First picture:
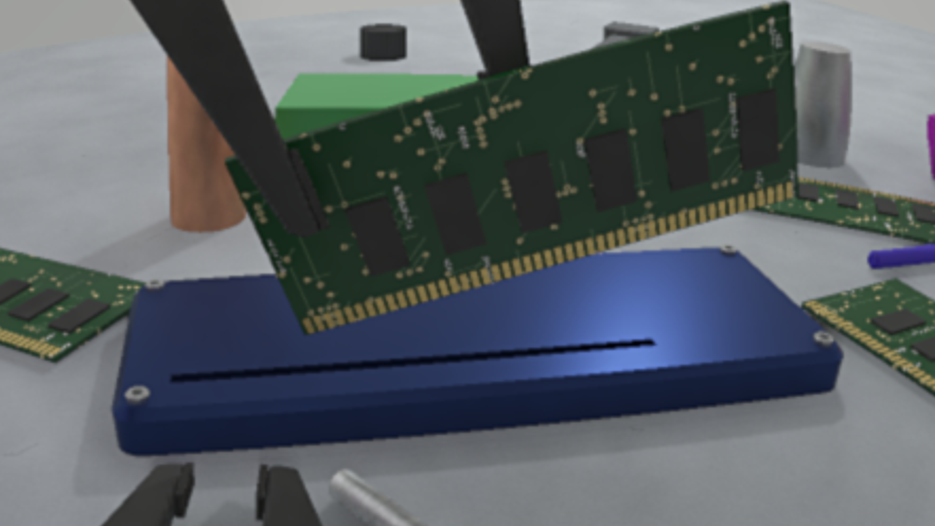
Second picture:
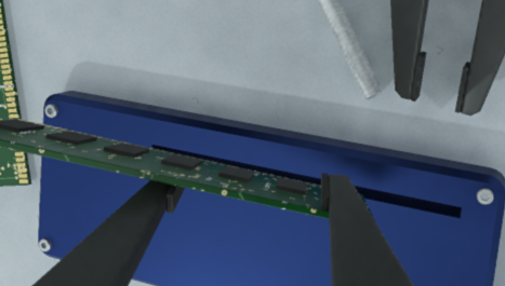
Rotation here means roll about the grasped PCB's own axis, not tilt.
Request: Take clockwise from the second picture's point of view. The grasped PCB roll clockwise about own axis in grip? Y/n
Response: yes
